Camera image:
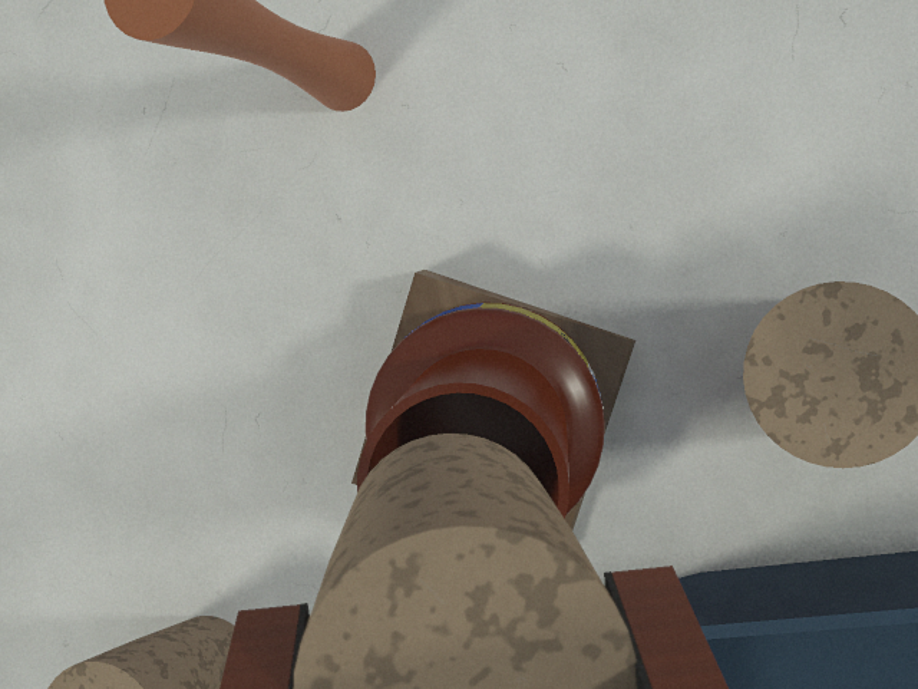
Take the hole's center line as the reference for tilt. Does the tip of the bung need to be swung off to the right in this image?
Yes.
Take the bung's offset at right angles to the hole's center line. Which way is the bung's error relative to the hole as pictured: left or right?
Right
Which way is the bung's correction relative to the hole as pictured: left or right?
Left
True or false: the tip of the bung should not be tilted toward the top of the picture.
True
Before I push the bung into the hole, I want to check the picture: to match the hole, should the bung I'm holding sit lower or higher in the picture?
lower
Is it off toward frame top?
Yes
